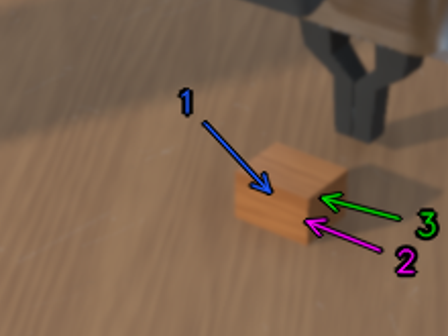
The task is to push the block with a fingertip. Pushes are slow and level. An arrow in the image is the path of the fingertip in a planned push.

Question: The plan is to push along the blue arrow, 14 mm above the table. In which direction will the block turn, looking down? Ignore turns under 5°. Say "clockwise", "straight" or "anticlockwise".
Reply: anticlockwise
